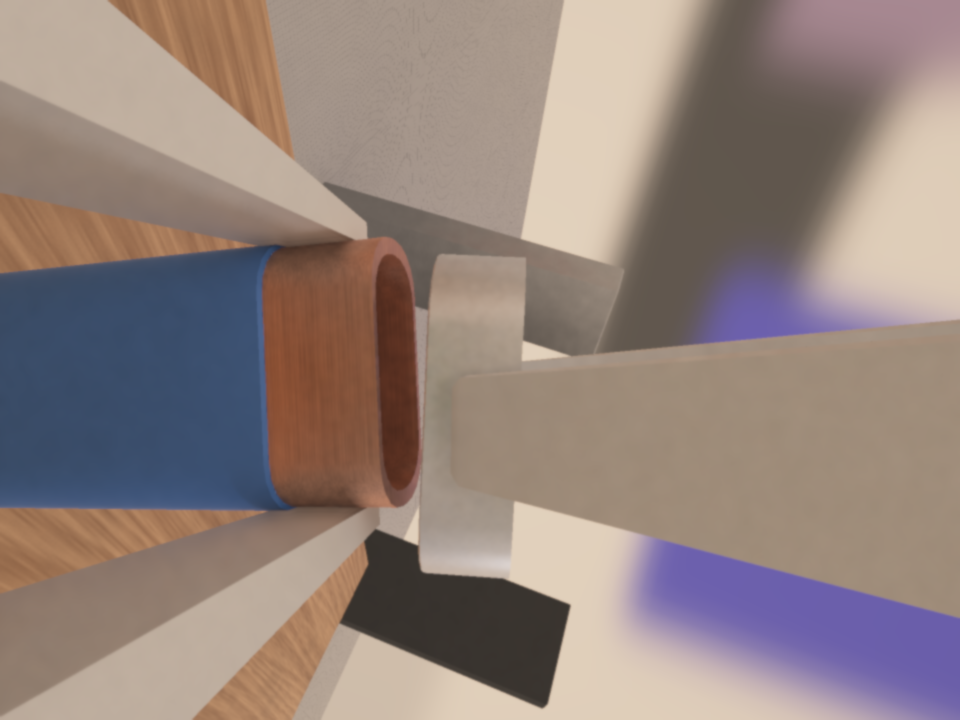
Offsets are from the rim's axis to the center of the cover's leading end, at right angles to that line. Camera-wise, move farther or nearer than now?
Farther

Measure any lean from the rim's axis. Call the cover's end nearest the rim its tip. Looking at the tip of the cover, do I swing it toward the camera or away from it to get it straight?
Away

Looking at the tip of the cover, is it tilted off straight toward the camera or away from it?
Toward

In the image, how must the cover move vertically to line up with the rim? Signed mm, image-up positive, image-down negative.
+8 mm

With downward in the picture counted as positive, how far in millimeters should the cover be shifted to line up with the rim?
-8 mm

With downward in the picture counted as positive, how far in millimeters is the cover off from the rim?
+8 mm

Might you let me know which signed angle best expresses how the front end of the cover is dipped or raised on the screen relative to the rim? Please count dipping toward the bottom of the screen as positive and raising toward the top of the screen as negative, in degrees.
-5°
